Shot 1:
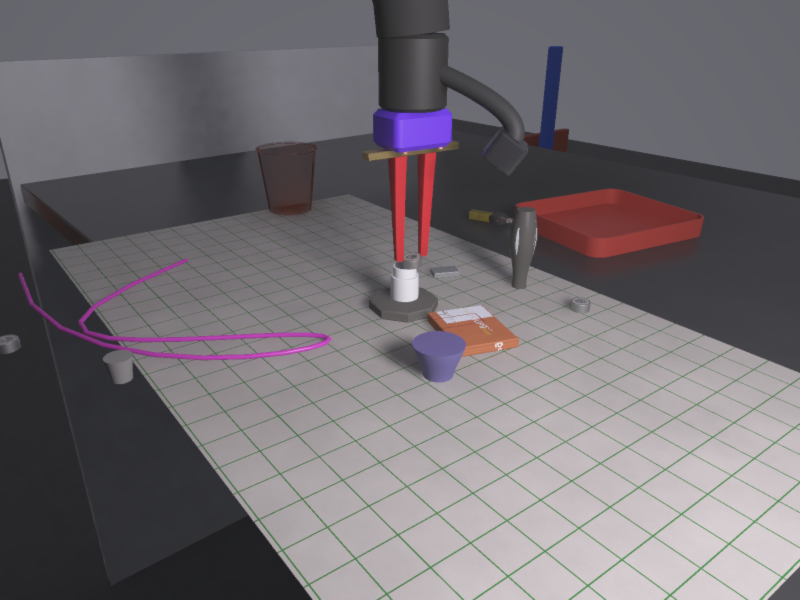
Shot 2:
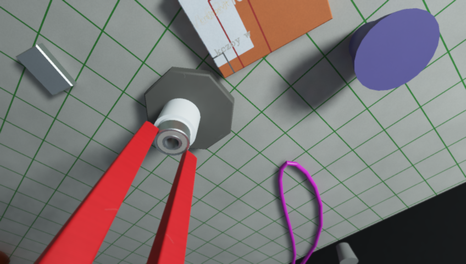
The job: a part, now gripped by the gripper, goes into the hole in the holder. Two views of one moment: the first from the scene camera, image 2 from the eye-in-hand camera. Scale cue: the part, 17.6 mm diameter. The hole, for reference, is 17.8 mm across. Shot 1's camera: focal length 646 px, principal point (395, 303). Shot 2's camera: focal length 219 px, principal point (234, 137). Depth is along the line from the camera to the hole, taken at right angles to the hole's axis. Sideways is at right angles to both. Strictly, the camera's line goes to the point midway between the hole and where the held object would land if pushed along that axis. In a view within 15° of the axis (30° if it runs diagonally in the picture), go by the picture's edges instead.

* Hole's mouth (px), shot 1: (404, 265)
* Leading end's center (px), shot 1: (412, 264)
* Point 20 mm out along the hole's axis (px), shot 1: (405, 243)
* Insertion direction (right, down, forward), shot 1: [-0.01, 0.91, 0.42]
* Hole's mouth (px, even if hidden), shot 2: (171, 141)
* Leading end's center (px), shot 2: (173, 133)
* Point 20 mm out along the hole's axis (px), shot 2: (161, 166)
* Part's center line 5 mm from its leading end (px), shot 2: (172, 139)
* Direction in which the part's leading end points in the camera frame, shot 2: [-0.12, -0.62, 0.78]
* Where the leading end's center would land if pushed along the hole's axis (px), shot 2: (174, 131)
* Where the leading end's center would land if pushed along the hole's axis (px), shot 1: (412, 267)

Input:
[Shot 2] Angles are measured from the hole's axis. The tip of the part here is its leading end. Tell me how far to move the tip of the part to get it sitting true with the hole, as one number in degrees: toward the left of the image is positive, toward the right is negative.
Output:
-8°

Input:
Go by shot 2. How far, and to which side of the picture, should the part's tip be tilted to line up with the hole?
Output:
8° to the right

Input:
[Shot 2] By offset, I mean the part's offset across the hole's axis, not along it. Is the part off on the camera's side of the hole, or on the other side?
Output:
the camera's side

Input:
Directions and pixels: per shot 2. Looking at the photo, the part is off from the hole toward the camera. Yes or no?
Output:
Yes

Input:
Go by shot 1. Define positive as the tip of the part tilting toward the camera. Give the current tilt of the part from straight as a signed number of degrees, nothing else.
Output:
-6

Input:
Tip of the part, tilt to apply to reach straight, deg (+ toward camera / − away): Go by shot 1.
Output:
6°
